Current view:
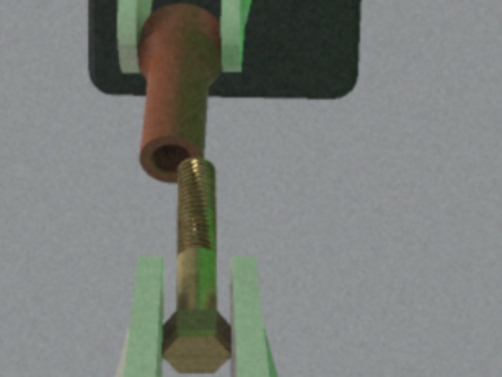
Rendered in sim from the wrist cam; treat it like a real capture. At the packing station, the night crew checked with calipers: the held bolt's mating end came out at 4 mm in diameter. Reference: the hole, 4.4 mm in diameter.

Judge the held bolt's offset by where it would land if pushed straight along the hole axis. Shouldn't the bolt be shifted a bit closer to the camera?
No
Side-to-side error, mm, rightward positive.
2.8 mm
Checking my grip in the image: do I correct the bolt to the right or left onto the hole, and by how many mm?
Left, 2.8 mm
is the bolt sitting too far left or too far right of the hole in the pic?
too far right
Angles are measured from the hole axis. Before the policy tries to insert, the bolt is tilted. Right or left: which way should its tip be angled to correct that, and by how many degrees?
Right, 3 degrees
